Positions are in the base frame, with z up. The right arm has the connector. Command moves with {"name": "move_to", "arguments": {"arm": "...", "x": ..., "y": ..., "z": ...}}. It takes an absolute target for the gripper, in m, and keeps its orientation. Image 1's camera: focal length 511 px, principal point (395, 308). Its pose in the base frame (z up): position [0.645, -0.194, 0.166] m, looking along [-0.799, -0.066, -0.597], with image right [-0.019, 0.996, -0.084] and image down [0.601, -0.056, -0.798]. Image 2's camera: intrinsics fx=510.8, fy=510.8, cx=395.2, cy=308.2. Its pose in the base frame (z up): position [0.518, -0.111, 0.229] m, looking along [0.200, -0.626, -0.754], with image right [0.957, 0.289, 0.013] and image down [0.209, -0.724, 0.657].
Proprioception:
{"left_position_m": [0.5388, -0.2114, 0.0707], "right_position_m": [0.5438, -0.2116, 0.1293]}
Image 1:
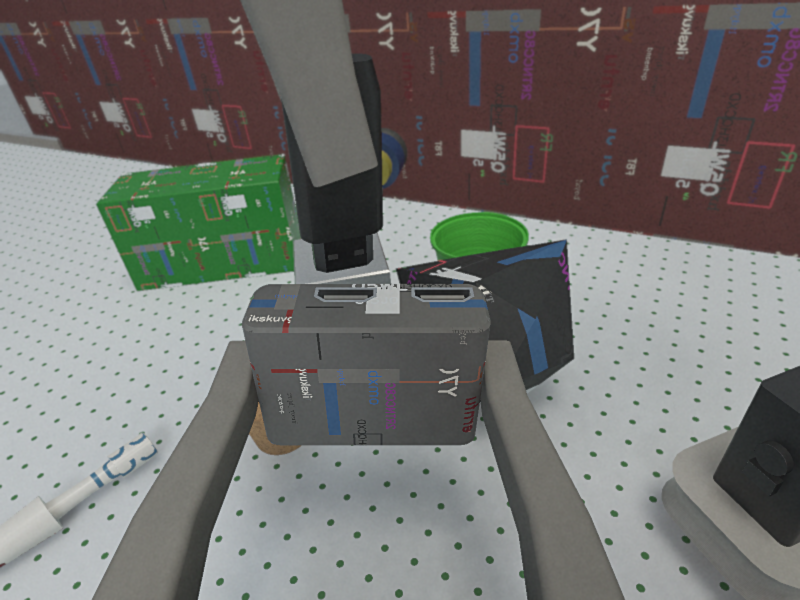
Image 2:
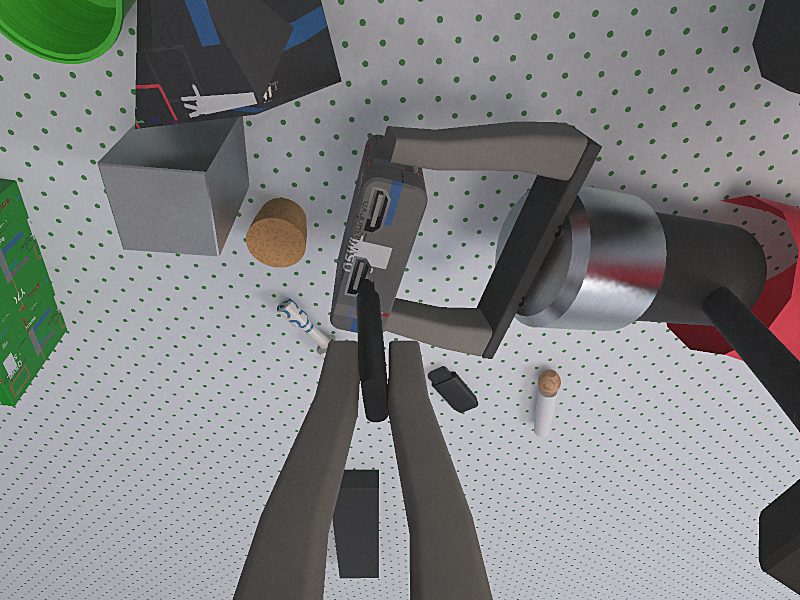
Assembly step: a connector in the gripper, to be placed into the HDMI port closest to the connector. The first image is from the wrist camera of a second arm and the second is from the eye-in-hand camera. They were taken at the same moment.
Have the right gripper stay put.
{"name": "move_to", "arguments": {"arm": "right", "x": 0.5438, "y": -0.2116, "z": 0.1293}}
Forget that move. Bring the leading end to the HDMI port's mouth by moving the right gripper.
{"name": "move_to", "arguments": {"arm": "right", "x": 0.5405, "y": -0.2134, "z": 0.1183}}
